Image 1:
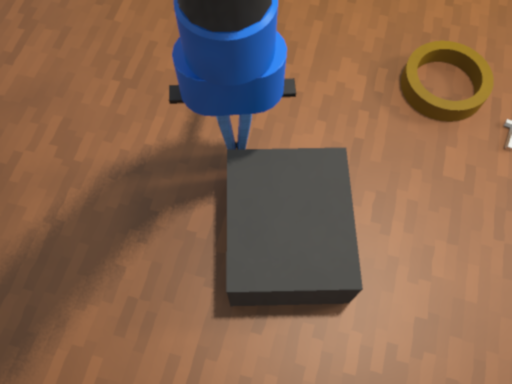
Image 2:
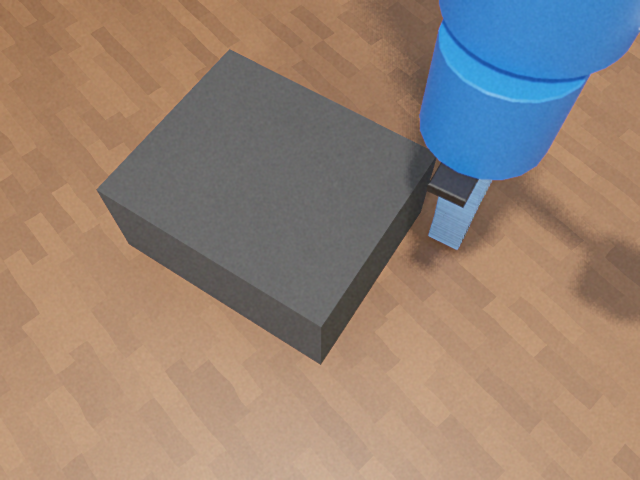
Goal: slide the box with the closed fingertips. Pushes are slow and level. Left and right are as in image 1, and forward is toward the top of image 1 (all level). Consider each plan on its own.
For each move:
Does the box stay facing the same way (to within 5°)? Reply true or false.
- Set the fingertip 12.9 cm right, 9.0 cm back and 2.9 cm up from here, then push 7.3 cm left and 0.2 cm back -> true
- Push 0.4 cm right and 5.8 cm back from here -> false
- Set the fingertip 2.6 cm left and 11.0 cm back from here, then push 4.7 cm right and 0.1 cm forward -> false
